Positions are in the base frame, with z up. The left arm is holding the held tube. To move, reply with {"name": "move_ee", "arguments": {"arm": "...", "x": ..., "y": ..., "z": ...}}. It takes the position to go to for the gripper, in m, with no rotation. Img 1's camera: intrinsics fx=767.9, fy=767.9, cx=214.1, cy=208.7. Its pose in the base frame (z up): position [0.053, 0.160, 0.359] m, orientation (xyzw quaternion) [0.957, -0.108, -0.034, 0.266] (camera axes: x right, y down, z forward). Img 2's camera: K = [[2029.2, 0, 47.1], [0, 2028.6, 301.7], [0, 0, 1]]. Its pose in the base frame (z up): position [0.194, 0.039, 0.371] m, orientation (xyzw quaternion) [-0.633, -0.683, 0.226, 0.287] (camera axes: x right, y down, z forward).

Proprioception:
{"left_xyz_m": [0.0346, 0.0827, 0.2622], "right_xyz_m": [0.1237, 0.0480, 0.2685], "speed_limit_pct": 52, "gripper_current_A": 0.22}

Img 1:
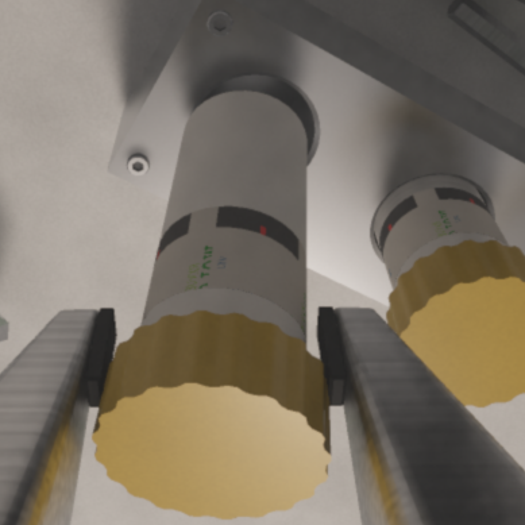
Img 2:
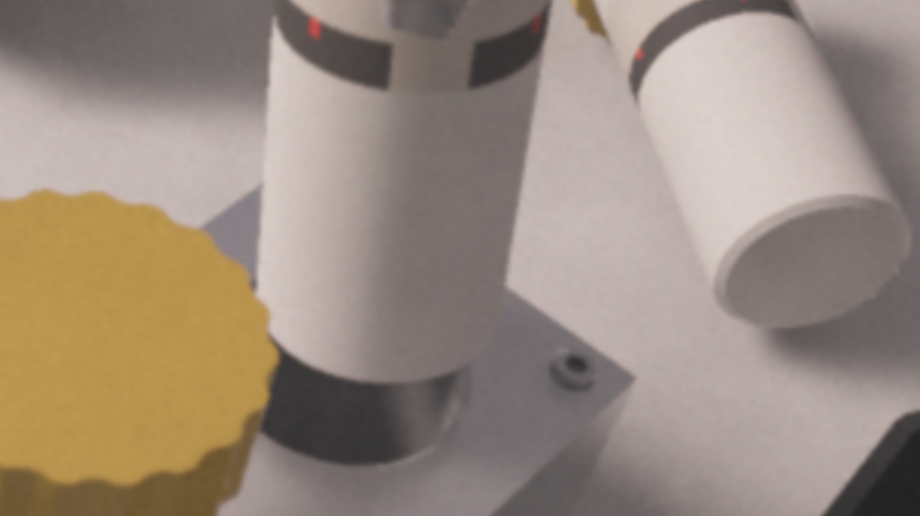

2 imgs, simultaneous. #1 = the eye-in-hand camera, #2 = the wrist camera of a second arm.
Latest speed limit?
52%

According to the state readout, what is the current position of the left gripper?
[0.0346, 0.0827, 0.2622]

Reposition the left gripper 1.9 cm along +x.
{"name": "move_ee", "arguments": {"arm": "left", "x": 0.0536, "y": 0.0827, "z": 0.2622}}
